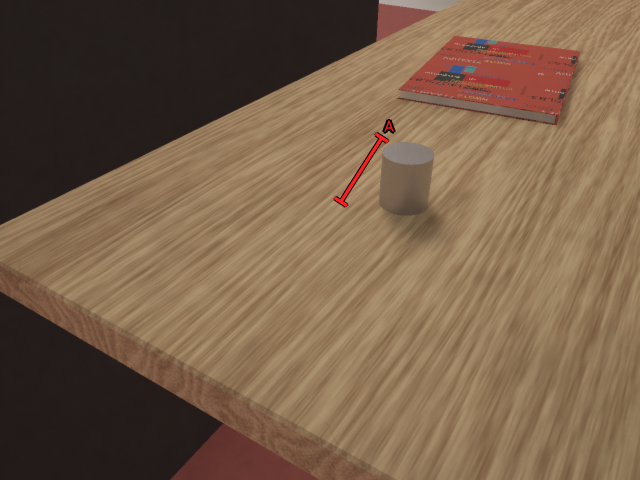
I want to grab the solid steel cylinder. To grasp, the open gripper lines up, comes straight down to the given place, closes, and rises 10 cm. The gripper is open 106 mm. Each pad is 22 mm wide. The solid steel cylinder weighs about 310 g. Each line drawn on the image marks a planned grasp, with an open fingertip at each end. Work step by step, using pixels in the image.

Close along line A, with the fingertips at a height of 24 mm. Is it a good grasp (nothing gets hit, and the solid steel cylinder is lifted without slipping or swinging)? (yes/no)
Open fingertips: [340, 201] and [381, 137]
Way in: clear.
Between the pads: nothing. They close 2 mm to the side of it.
Answer: no
